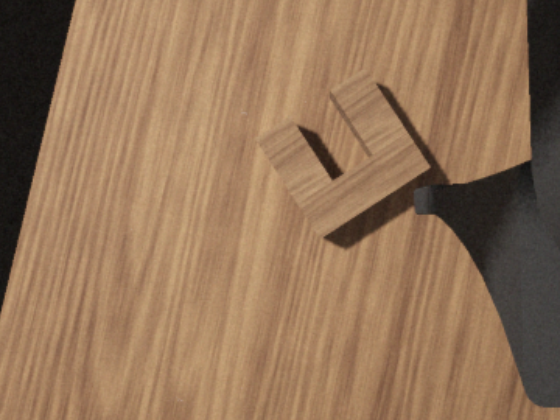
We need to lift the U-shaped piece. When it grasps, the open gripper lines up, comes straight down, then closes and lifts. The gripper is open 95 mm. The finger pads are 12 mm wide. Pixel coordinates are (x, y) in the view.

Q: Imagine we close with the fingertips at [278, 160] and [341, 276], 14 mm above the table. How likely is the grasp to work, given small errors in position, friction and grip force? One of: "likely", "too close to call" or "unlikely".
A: unlikely
